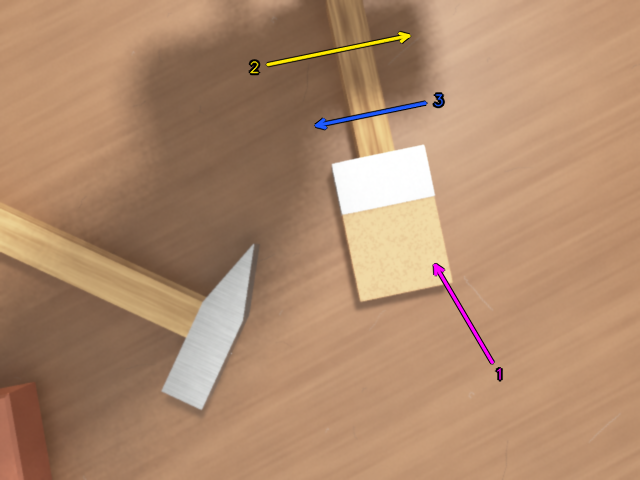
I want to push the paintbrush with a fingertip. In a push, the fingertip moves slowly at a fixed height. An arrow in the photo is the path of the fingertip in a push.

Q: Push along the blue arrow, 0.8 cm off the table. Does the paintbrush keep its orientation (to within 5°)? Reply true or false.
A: false
